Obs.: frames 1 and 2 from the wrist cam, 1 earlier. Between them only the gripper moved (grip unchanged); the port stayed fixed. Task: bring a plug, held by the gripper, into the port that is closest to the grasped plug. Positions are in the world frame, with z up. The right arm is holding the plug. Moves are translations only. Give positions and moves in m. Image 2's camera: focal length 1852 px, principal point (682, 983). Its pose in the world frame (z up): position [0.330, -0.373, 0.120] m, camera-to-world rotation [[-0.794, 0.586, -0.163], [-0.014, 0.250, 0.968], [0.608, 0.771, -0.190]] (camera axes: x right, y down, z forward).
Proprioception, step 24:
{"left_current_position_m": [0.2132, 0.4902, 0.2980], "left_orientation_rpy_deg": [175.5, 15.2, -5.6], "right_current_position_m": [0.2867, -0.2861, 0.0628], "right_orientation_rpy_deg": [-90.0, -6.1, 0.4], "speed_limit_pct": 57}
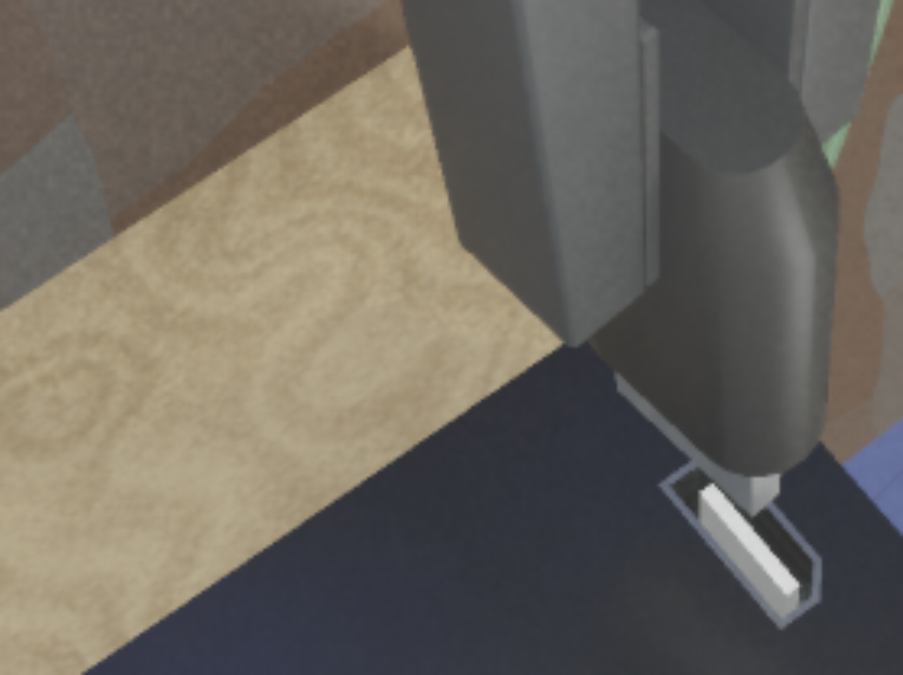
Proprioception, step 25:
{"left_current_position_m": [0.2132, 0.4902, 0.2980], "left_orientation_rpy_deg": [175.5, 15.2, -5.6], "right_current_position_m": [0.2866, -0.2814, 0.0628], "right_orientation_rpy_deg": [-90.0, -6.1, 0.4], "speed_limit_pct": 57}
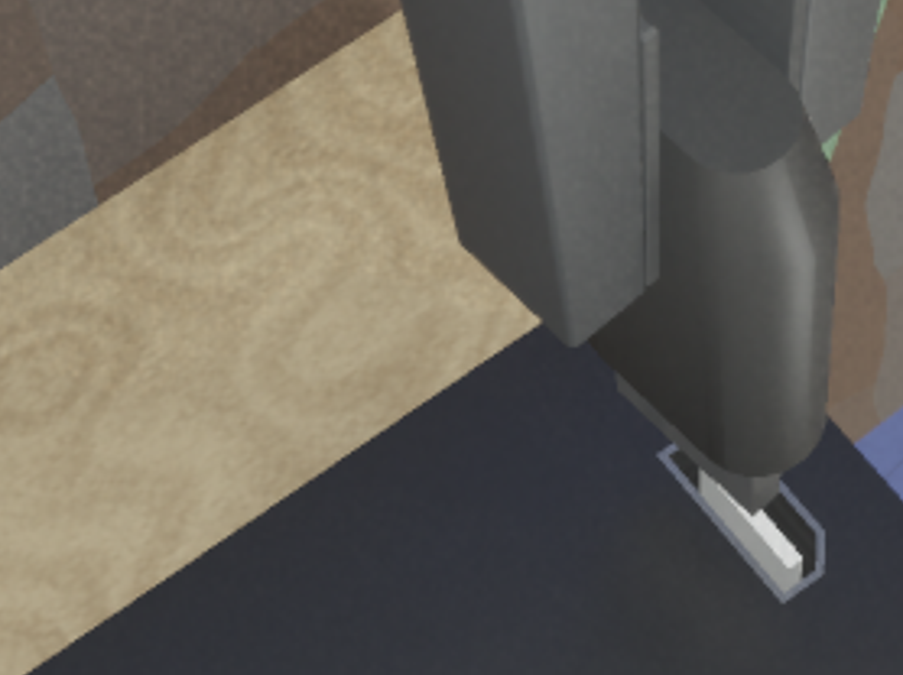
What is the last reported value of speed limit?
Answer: 57%
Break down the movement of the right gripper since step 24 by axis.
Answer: [-0.0001, 0.0047, 0.0000]
